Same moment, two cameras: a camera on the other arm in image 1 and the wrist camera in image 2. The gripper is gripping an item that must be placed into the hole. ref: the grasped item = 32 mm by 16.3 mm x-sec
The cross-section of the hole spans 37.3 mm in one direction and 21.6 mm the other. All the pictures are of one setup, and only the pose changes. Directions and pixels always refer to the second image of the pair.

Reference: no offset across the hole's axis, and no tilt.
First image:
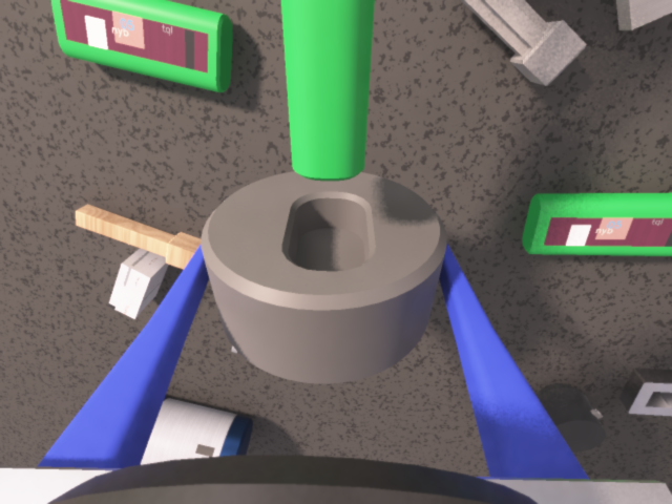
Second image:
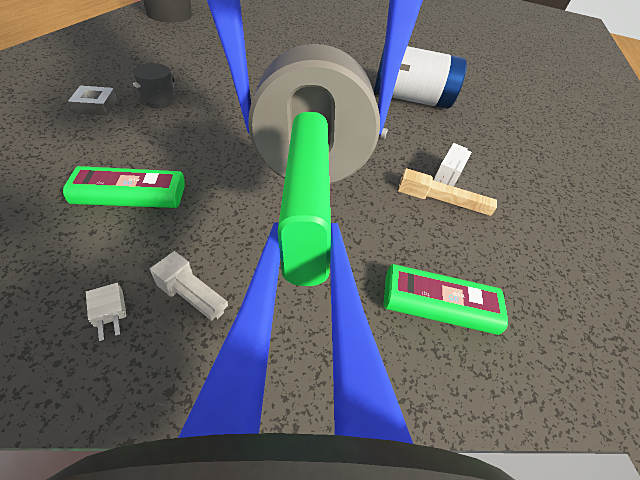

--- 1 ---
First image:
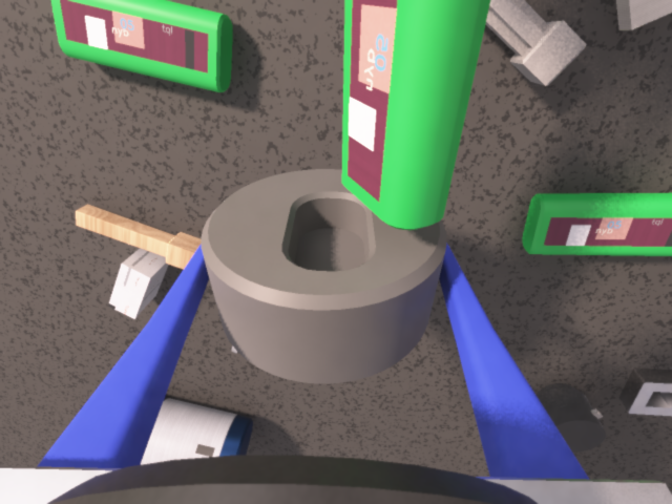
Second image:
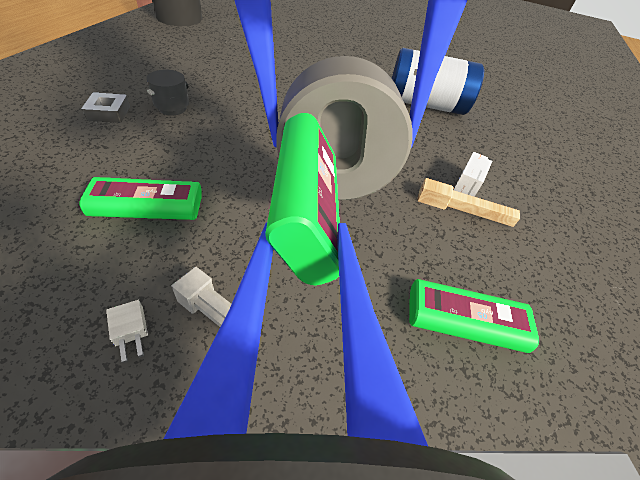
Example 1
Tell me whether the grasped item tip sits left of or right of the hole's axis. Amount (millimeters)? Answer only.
Left, 15.3 mm
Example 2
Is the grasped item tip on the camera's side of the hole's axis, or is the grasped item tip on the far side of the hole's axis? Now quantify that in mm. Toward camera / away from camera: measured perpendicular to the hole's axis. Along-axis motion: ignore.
Camera's side, 3.5 mm
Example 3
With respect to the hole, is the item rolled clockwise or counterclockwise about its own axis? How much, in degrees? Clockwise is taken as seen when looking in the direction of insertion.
Counterclockwise, 27°
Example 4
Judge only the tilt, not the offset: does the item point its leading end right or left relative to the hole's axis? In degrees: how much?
0°
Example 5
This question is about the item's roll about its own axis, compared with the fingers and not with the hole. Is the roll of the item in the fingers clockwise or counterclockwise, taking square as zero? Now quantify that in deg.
Counterclockwise, 27°
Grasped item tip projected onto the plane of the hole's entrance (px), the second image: [311, 133]

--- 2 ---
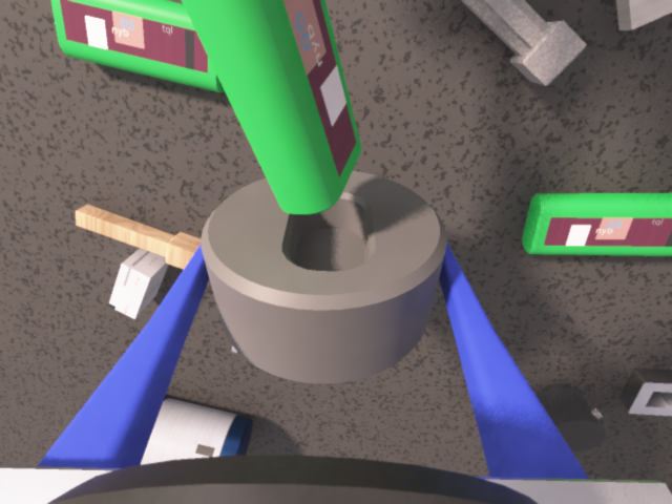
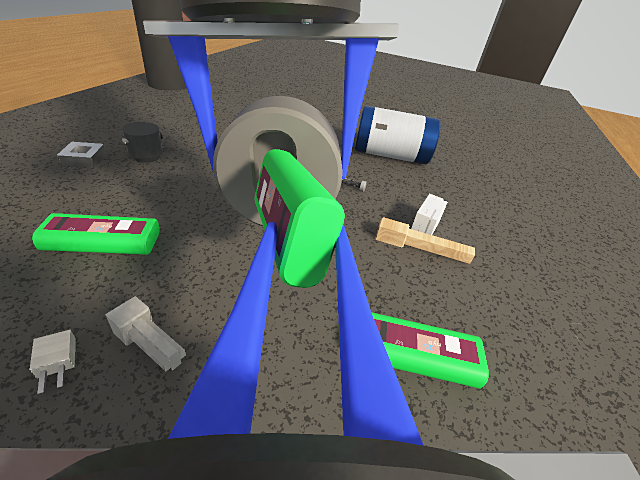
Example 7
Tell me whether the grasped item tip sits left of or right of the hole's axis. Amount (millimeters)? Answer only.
Right, 2.0 mm
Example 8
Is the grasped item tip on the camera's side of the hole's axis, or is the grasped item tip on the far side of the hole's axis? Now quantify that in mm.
Far side, 1.0 mm
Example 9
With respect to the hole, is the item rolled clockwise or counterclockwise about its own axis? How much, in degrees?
Clockwise, 18°
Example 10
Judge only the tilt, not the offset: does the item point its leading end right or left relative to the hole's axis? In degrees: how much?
Left, 13°
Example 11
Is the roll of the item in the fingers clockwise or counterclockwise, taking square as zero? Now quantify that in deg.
Clockwise, 17°
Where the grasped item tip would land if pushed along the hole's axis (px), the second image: [277, 170]

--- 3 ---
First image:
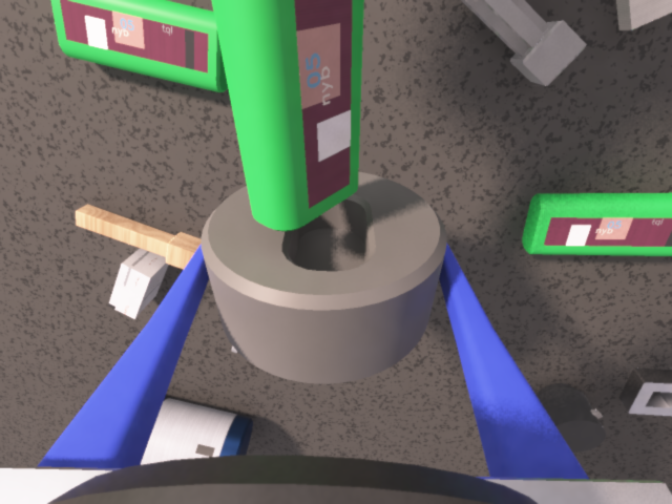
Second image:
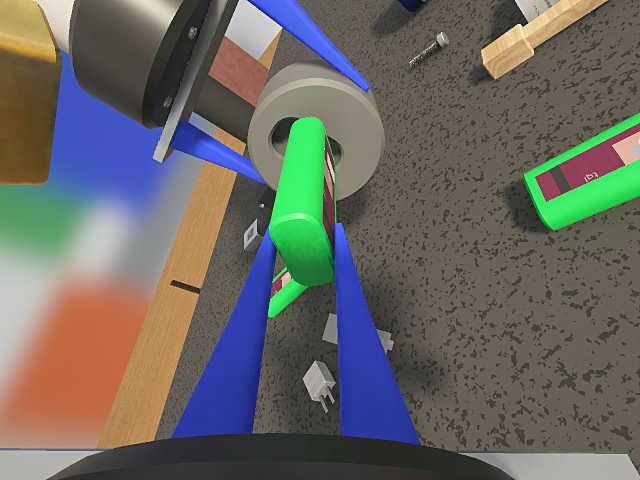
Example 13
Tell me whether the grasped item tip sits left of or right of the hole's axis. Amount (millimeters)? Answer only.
Right, 3.4 mm
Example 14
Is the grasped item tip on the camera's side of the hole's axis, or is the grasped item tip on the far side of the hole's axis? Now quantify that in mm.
Camera's side, 4.9 mm
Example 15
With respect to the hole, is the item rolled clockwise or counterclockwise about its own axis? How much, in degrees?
Clockwise, 40°
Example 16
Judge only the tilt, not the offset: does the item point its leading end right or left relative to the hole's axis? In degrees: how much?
Right, 1°
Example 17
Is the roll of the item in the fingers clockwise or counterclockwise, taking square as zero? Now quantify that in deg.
Counterclockwise, 17°
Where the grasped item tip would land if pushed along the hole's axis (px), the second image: [314, 141]
